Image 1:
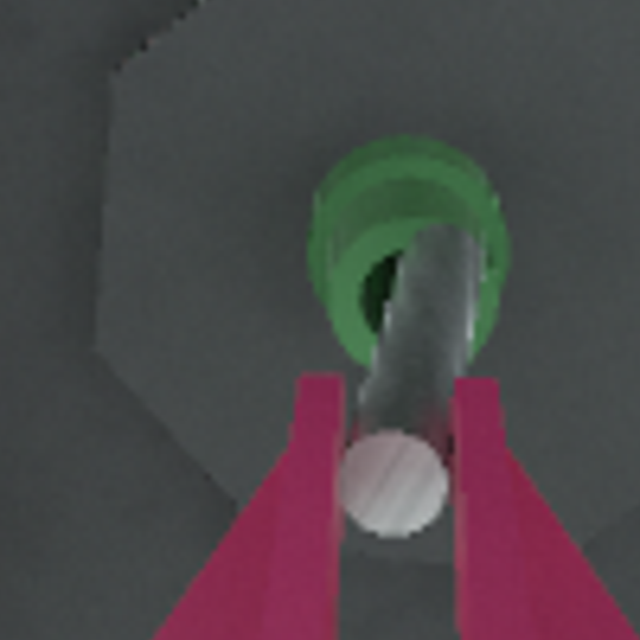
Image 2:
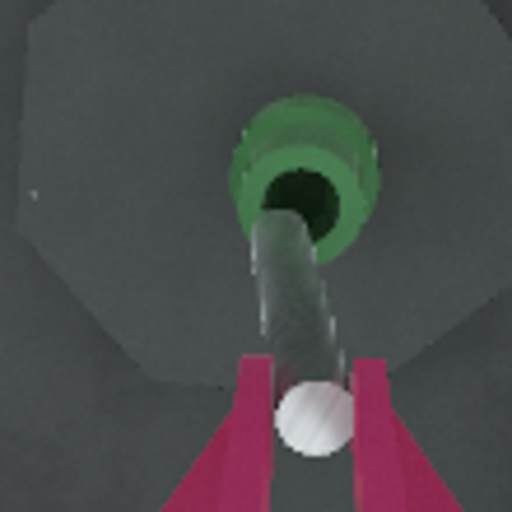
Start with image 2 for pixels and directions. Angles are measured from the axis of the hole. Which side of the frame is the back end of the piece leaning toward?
Right

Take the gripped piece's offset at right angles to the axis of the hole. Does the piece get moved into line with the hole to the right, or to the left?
right

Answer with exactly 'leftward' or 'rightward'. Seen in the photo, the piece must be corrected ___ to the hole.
rightward

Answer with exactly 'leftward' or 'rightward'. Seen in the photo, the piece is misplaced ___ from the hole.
leftward

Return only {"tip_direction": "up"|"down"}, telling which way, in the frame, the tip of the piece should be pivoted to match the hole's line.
{"tip_direction": "down"}

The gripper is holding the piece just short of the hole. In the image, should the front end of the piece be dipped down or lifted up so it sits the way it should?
down

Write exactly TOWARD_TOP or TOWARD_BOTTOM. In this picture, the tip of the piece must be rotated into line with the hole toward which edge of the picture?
TOWARD_BOTTOM

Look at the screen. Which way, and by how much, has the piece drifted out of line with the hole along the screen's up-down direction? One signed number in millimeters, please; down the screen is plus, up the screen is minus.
+3.7 mm

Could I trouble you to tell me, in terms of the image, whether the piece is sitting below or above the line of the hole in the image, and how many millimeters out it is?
Below, 3.7 mm

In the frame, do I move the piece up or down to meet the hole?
up
